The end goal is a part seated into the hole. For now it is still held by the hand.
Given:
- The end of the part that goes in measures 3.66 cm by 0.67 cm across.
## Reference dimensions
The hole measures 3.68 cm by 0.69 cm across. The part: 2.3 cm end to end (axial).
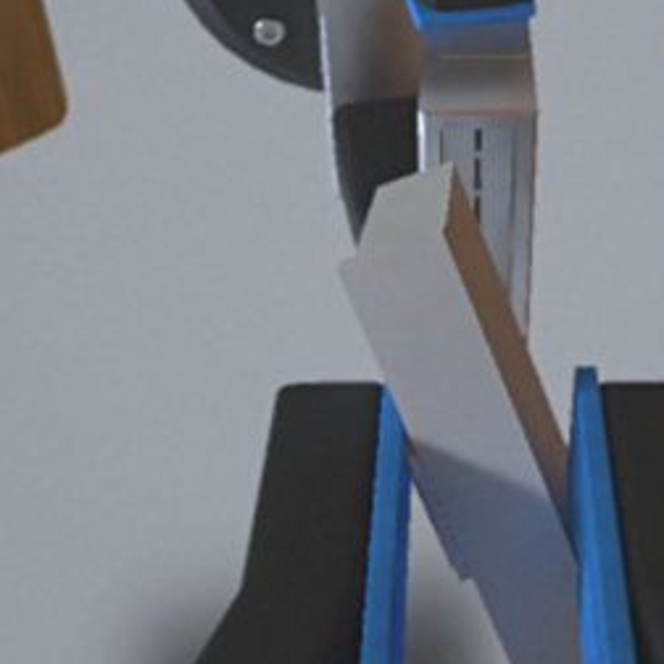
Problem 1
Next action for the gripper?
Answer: Tilt the part's rear end 20° away from the viewer, pivoting on its leading end. Turn it 21° clockwise, as seen from its rear end. Move the part 1 mm to the left and 3 mm away from the viewer. Then push it straight in.
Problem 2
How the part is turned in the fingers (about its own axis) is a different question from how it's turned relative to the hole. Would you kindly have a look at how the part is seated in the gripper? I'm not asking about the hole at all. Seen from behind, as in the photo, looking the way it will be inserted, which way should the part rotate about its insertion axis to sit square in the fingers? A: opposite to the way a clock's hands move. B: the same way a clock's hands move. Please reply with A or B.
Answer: B
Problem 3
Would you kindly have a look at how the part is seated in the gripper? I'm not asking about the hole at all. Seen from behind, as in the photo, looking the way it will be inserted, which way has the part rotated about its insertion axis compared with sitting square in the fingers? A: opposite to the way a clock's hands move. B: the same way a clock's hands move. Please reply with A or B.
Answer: A
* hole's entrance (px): [477, 288]
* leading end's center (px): [493, 362]
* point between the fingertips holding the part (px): [489, 421]
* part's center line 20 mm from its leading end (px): [494, 481]
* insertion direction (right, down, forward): [0.00, -0.60, 0.80]
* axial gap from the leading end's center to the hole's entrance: 13 mm
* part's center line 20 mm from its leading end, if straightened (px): [498, 555]
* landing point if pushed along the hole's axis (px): [490, 265]
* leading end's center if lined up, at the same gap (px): [478, 386]
